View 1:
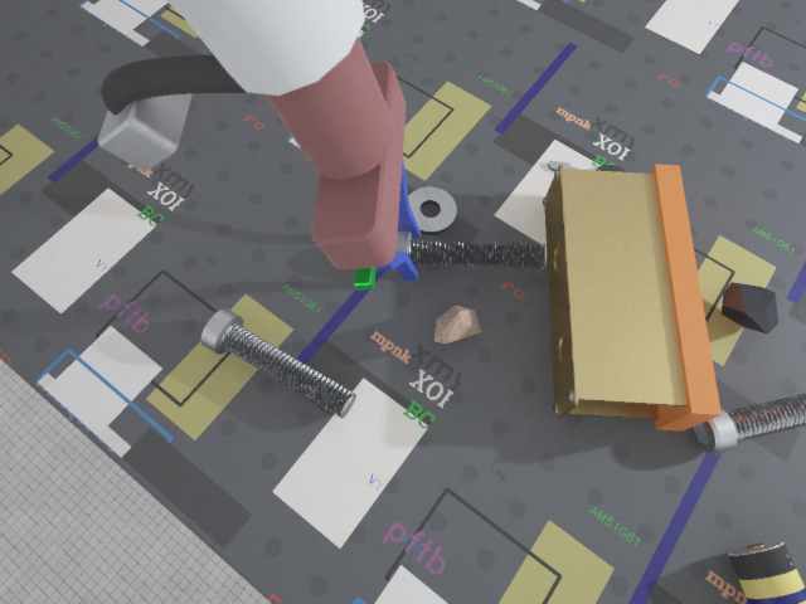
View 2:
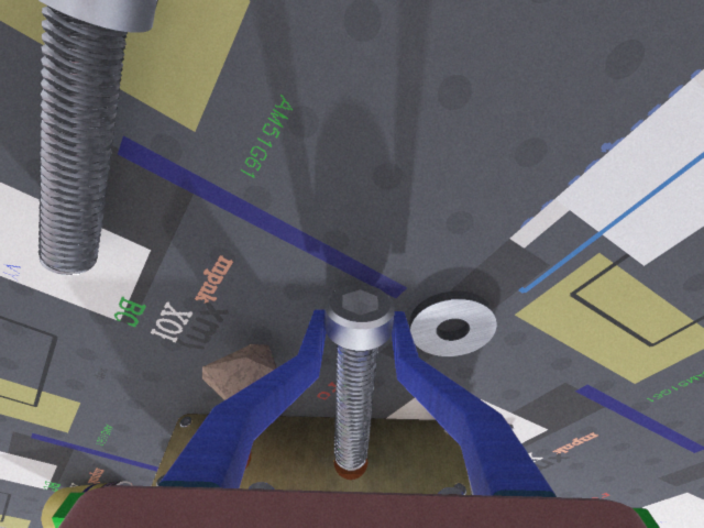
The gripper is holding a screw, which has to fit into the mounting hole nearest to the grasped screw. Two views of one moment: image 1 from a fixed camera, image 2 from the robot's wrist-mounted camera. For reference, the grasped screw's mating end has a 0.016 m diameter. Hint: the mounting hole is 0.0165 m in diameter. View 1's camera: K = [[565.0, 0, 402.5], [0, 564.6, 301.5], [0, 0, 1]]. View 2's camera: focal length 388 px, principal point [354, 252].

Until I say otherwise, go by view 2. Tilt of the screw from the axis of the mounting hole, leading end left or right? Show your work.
Leading end at [350, 454]
50 mm back along its center line: [355, 383]
If it were straight, that would be at [350, 395]
The difference has a component of 4.4 px right
At about 2.48 px/mm, that's 4.4 / 2.48 = 1.8 mm
Its tail end leans asin(1.8 / 50) = 2° that way, so its leading end points left
Final answer: left
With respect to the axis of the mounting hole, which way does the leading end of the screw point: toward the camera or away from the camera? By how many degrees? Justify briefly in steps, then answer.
Leading end at [350, 454]
50 mm back along its center line: [355, 383]
If it were straight, that would be at [350, 395]
The difference has a component of 12.9 px away from the camera
At about 2.22 px/mm, that's 12.9 / 2.22 = 5.8 mm
Its tail end leans asin(5.8 / 50) = 7° that way, so its leading end points toward the camera
Final answer: 7 deg toward
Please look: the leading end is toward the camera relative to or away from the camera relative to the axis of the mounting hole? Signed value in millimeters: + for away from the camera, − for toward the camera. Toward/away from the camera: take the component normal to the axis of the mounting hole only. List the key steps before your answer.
View 2: leading end at [350, 454], mounting hole at [350, 461]
View 1: leading end at [545, 256], mounting hole at [557, 257]
Let g be the gap along the axis, d the offset away from view 2's camera, and s the offset to the right in view 2
s ≈ 0.0 mm
In view 2 it looks 2.9 mm out along the axis: 0.4 g + 0.91 d = 2.9
In view 1 it looks 6.7 mm out along the axis: 0.97 g + 0.21 d + 0.13 s = 6.7
Solving: g = 6.9 mm, d = 0.2 mm
Final answer: 0.2
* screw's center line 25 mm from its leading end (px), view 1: [502, 255]
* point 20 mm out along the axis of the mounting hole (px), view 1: [523, 255]
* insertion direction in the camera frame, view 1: [1.00, 0.06, -0.01]
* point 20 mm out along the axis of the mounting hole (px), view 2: [350, 441]
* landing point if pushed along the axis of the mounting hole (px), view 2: [350, 461]
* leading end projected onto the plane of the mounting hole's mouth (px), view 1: [557, 257]
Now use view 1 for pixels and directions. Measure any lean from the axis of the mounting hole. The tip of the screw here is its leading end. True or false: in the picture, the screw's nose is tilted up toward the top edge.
True
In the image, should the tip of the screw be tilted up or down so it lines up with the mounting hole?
down
